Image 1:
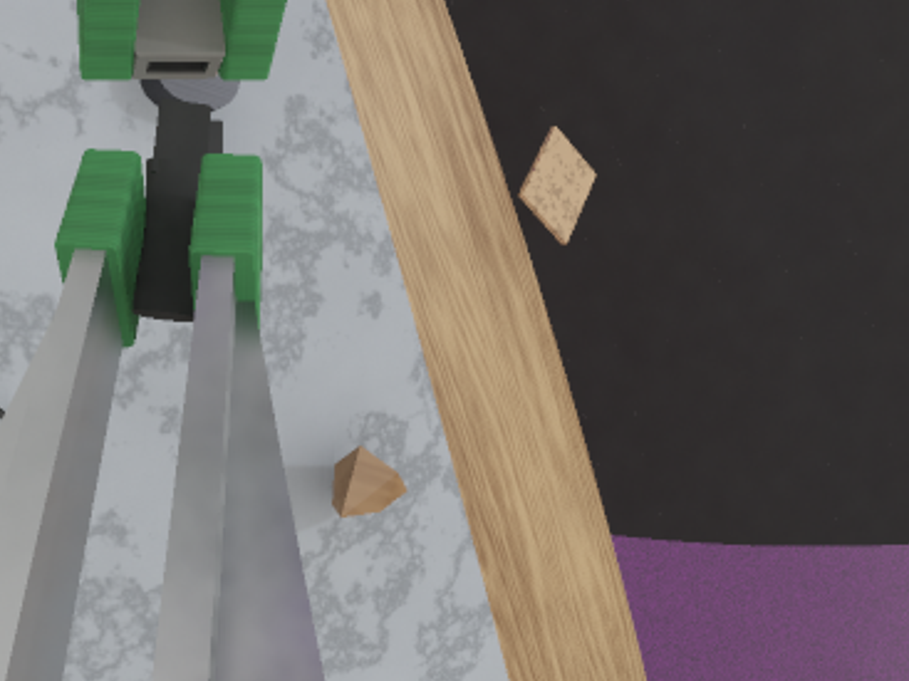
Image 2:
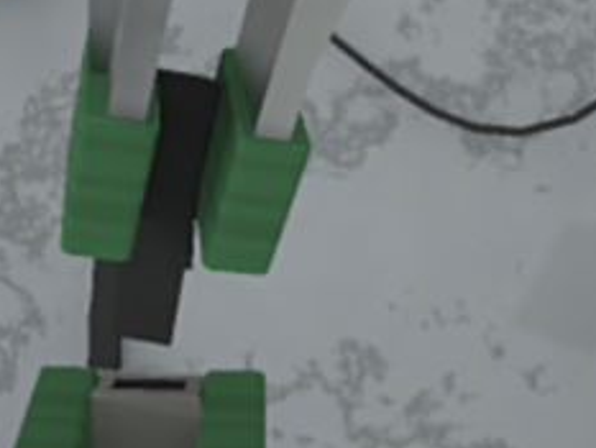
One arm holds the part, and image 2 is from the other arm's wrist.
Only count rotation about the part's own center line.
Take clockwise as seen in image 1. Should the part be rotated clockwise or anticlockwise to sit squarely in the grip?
anticlockwise
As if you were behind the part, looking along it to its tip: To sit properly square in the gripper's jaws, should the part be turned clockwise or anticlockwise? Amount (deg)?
anticlockwise, 11.8 degrees
